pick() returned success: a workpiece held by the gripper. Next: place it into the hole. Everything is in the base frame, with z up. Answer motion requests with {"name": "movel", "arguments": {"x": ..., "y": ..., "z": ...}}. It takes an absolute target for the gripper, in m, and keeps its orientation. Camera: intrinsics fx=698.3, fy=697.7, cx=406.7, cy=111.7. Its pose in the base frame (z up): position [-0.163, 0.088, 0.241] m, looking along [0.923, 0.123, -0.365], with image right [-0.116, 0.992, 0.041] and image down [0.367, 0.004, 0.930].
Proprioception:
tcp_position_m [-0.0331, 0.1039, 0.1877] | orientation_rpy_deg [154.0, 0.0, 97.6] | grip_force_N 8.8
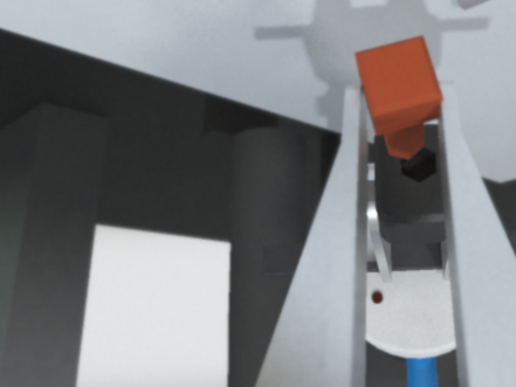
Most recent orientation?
[154.0, 0.0, 97.6]
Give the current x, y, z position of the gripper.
[-0.0331, 0.1039, 0.1877]
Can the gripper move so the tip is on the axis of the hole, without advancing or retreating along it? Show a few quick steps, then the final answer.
Now at [-0.0331, 0.1039, 0.1877]
Move by [-0.0004, 0.0034, -0.0033]
x: -0.0331 - 0.0004 = -0.0335
y: 0.1039 + 0.0034 = 0.1073
z: 0.1877 - 0.0033 = 0.1844
Answer: {"name": "movel", "arguments": {"x": -0.0335, "y": 0.1073, "z": 0.1844}}
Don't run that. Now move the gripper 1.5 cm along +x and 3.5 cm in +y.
{"name": "movel", "arguments": {"x": -0.0181, "y": 0.1389, "z": 0.1877}}
